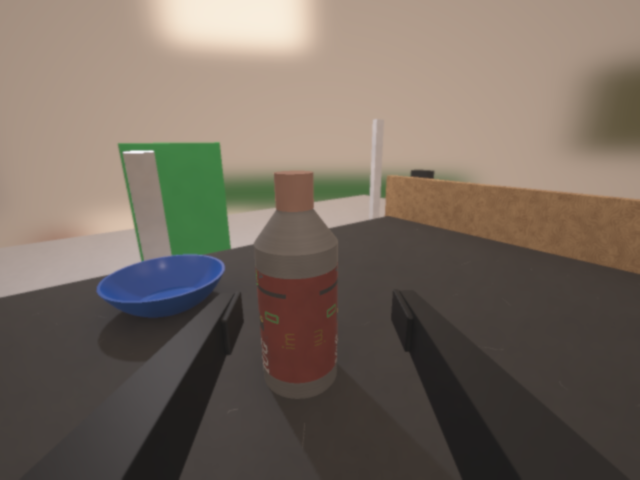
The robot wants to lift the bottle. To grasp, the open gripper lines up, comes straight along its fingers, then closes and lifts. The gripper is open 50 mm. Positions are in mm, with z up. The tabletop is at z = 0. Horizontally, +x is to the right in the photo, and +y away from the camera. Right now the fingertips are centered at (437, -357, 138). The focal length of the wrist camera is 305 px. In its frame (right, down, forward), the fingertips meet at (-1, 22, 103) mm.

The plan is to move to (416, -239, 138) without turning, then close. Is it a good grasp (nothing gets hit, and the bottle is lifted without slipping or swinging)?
No

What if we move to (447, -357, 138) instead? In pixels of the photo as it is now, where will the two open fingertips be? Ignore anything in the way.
(272, 306) and (421, 303)

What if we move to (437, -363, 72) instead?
(254, 467) and (384, 464)

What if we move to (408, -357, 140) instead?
(154, 301) and (305, 298)

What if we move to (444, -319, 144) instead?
(279, 251) and (390, 249)
